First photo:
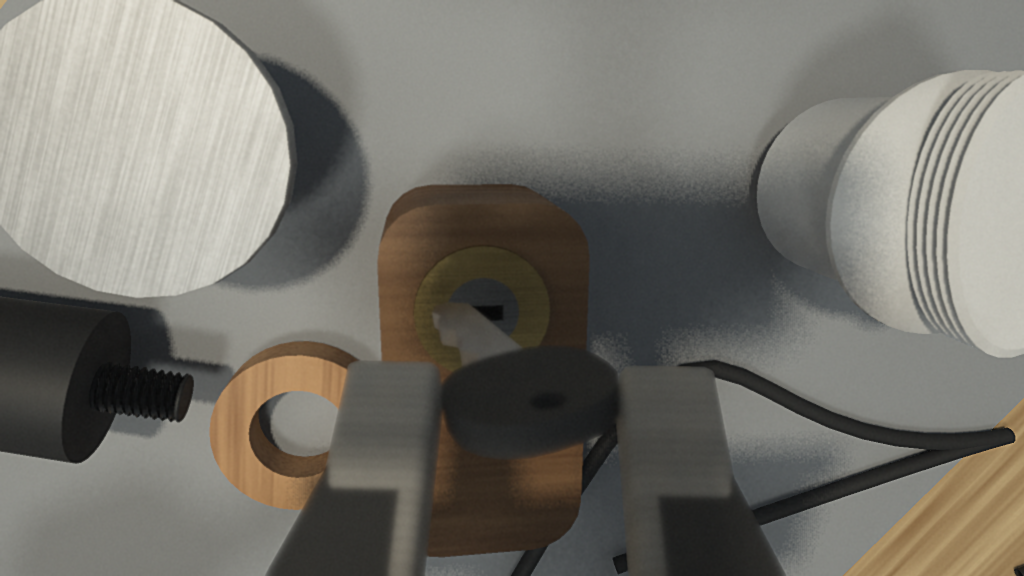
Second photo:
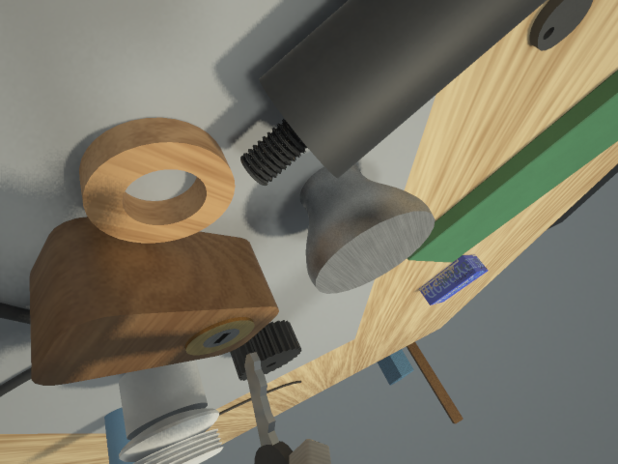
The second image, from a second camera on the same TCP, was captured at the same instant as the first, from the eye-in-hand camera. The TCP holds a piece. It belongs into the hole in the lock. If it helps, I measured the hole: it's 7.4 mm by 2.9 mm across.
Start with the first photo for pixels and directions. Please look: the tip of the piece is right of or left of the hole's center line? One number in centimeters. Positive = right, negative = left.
-0.65
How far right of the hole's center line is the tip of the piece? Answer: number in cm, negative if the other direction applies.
-0.65
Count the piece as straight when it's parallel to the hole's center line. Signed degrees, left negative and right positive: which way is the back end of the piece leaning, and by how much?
+13°
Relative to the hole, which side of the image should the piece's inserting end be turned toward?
Right
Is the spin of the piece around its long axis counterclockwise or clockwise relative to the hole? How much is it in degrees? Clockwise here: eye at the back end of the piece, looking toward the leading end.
8 degrees counterclockwise
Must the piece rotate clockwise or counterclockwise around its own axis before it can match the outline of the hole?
Clockwise
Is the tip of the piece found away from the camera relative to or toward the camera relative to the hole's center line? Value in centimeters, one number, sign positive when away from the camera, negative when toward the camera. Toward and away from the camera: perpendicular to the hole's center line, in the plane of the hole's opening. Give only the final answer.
-0.52
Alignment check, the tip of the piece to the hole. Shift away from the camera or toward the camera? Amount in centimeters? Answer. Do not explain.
0.52 cm away
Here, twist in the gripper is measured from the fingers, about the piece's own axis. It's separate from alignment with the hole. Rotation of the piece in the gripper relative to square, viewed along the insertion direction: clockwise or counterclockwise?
Counterclockwise
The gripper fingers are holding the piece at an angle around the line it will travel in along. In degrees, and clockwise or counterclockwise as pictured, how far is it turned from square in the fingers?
8 degrees, counterclockwise
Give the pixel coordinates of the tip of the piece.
x=442, y=311
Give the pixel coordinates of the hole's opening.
x=482, y=313
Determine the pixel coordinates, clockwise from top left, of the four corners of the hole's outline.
x=461, y=306, x=503, y=304, x=503, y=320, x=462, y=322
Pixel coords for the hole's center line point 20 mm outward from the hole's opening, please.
x=496, y=352
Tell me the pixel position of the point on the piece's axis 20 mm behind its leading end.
x=482, y=349
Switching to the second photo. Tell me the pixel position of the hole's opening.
x=221, y=338
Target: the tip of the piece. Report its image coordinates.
x=251, y=353
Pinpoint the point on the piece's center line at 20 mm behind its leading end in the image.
x=265, y=418
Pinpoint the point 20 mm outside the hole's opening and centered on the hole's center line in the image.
x=240, y=394
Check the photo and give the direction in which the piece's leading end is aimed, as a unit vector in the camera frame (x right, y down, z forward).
[-0.28, -0.89, 0.36]
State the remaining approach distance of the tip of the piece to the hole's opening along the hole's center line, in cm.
1.01 cm
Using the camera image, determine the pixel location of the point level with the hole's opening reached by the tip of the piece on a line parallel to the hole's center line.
x=241, y=326
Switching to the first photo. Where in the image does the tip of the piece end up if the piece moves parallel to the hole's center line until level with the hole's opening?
x=440, y=294
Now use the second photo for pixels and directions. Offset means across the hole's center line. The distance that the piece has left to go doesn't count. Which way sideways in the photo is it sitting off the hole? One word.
right
